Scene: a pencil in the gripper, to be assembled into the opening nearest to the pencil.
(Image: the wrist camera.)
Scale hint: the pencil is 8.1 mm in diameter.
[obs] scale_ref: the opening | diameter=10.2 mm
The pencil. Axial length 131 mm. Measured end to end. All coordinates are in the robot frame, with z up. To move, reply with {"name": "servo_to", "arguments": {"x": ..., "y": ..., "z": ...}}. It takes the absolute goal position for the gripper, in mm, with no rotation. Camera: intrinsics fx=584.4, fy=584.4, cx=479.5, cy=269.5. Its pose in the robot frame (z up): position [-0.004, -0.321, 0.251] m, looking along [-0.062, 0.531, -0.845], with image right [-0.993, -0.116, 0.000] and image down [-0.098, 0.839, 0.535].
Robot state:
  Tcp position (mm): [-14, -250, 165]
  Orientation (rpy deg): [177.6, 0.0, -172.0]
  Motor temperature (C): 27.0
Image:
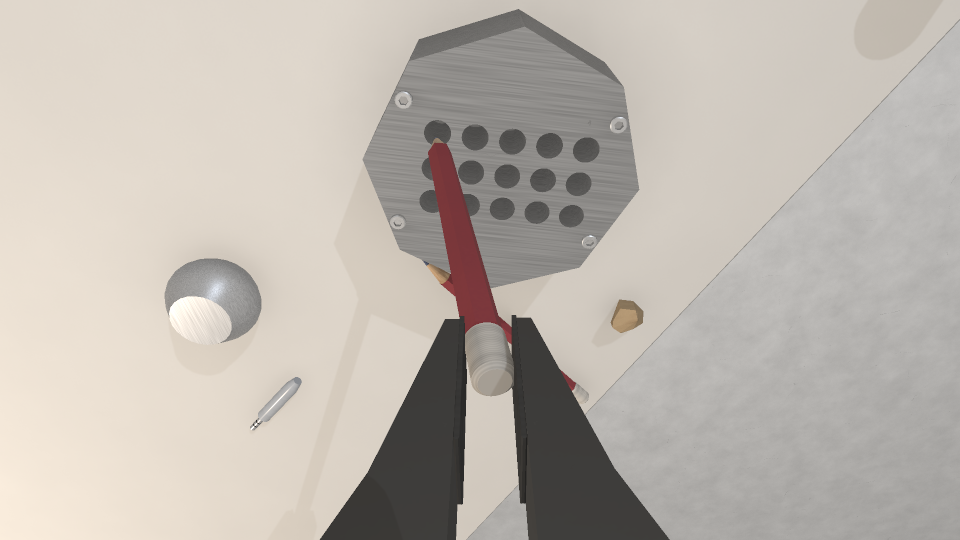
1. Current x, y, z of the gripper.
[-14, -250, 165]

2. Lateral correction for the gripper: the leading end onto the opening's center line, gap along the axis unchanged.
{"name": "servo_to", "arguments": {"x": -14, "y": -249, "z": 165}}

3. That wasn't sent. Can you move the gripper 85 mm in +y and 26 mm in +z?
{"name": "servo_to", "arguments": {"x": -14, "y": -165, "z": 191}}
